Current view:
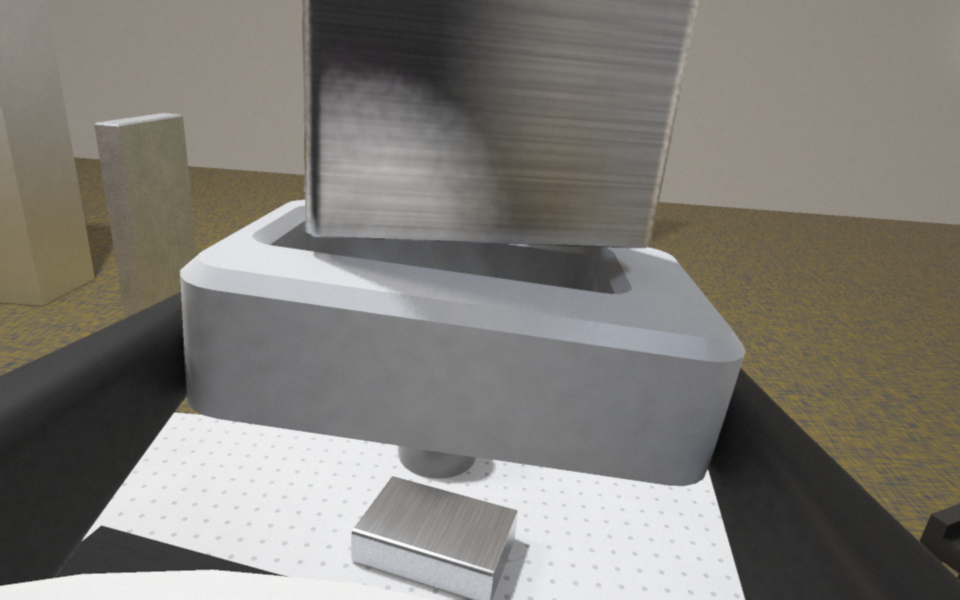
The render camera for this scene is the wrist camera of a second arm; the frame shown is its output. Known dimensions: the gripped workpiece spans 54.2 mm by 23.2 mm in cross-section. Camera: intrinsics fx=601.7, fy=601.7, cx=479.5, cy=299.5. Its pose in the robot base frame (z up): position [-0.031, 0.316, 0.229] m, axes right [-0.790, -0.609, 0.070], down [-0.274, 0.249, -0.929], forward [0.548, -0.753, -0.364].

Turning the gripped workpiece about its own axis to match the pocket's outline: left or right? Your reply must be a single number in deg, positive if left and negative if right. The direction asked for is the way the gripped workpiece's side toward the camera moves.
14

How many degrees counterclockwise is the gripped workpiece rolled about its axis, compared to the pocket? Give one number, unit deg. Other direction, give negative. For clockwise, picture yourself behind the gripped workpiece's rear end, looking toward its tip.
14

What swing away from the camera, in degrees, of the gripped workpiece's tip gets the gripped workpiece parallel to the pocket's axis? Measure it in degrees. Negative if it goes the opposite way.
0

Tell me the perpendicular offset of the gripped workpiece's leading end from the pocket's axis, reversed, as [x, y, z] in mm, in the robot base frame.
[3.2, 2.9, 0.2]

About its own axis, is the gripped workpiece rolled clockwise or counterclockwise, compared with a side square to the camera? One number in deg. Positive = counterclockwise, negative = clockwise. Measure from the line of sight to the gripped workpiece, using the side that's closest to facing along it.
11

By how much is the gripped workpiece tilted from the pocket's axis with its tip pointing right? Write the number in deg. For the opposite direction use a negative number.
2

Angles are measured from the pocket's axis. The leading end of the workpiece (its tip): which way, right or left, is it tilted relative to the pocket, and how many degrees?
Right, 2°

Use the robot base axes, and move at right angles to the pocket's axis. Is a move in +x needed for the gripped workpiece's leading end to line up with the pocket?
yes

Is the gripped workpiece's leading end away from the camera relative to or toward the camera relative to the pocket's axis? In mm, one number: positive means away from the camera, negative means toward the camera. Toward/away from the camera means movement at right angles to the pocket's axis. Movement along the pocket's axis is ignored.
0.4

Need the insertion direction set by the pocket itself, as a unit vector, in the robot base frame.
[0.05, 0.03, -1.00]

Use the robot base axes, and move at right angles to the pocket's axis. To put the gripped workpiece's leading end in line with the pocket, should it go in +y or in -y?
+y
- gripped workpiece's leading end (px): (476, 224)
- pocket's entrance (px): (448, 243)
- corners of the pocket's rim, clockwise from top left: (258, 239), (311, 205), (601, 247), (621, 291)
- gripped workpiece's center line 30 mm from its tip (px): (494, 30)
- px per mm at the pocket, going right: 5.9
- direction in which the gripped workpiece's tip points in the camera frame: [-0.09, 0.93, 0.36]
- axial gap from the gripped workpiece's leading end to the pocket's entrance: 3.9 mm
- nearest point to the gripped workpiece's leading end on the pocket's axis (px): (451, 221)
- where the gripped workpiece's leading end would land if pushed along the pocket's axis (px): (474, 246)
